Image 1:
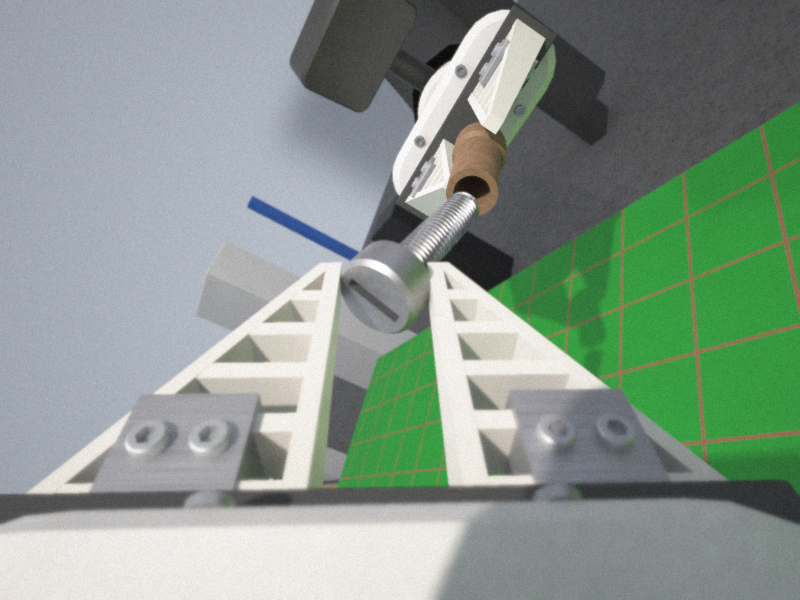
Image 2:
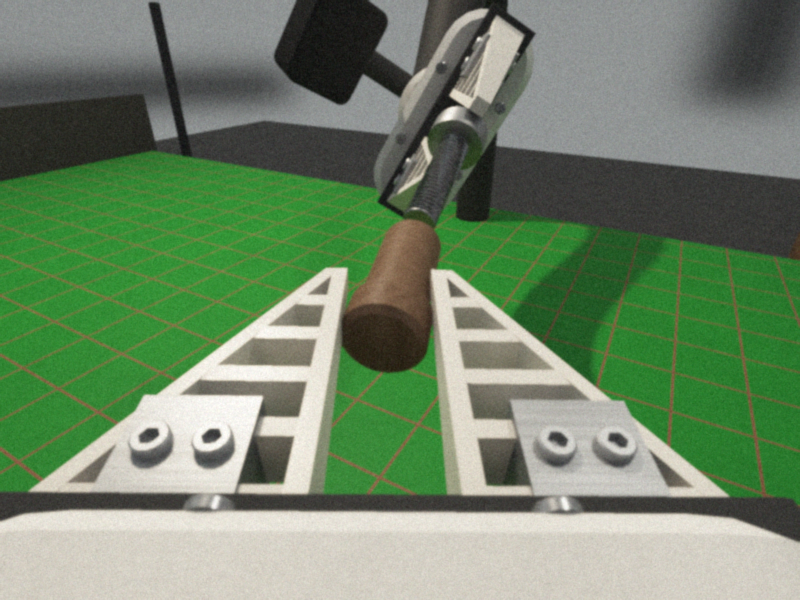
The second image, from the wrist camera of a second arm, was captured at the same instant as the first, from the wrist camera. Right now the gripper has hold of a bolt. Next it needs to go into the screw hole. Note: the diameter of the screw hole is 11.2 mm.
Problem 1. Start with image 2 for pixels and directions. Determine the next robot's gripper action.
Swing the bolt's tail end 5.4° to the left and 17.2° away from the viewer, pivoting on its tip. Shift the bolt 1.5 mm away from the viewer. Then guide it straight in.
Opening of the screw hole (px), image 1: [471, 193]
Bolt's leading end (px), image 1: [463, 207]
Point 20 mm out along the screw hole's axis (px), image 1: [465, 225]
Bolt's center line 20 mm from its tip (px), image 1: [432, 240]
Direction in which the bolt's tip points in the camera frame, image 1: [0.49, -0.55, 0.68]
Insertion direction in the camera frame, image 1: [0.20, -0.61, 0.77]
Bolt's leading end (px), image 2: [418, 222]
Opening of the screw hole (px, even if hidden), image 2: [412, 245]
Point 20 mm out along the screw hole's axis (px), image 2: [422, 213]
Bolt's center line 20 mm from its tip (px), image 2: [438, 180]
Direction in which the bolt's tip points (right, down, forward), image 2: [-0.33, 0.75, -0.57]
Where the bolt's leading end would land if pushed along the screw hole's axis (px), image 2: [412, 241]
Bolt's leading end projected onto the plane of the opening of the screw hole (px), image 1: [467, 191]

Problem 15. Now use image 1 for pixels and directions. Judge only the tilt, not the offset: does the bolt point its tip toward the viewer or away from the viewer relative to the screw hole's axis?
Toward

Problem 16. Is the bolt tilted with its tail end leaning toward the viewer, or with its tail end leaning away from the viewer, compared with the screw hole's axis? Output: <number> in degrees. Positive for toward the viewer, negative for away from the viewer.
-2.2
